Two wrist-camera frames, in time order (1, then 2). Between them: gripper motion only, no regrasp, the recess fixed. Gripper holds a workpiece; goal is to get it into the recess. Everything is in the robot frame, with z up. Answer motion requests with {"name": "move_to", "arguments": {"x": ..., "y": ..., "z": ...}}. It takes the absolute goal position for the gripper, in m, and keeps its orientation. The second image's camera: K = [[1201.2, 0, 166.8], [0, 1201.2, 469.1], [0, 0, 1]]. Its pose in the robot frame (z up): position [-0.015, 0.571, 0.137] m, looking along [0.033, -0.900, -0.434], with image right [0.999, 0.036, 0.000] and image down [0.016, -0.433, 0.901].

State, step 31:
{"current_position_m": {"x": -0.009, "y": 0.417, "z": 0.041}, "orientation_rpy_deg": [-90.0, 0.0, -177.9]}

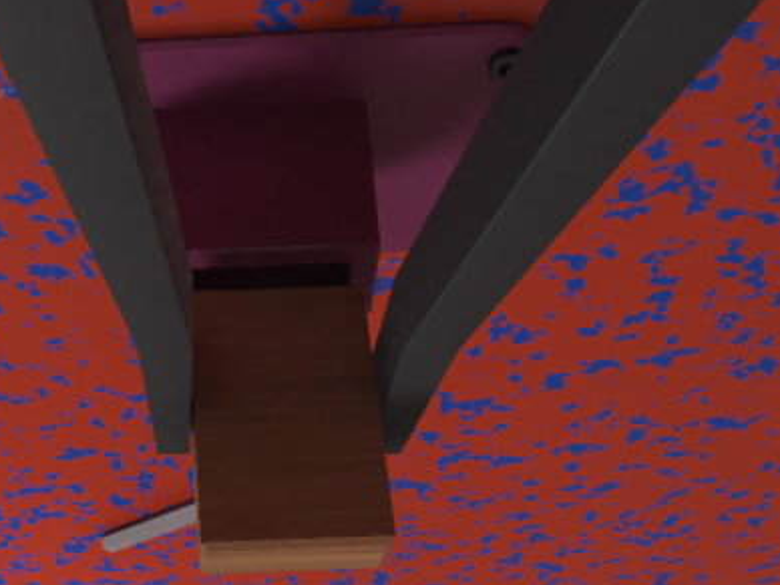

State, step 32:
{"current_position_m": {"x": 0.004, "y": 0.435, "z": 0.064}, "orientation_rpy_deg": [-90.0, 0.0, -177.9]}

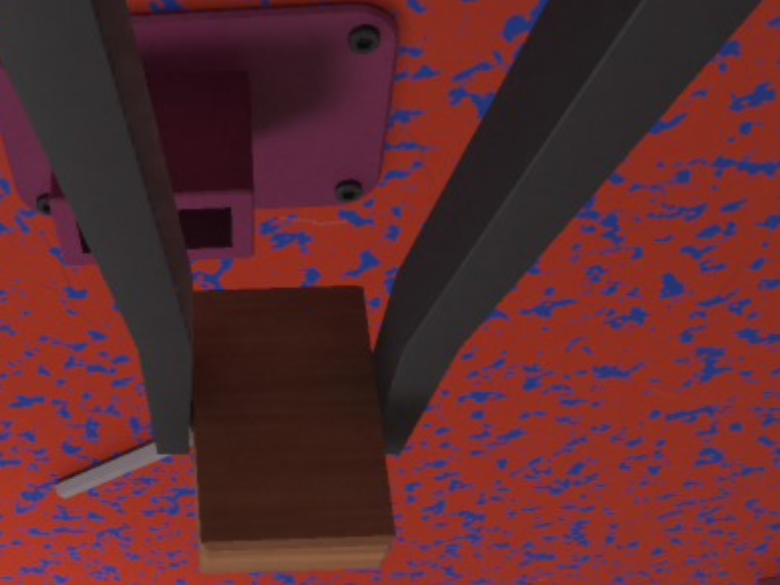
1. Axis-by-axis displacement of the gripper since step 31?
{"x": 0.013, "y": 0.018, "z": 0.023}

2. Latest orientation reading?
[-90.0, 0.0, -177.9]
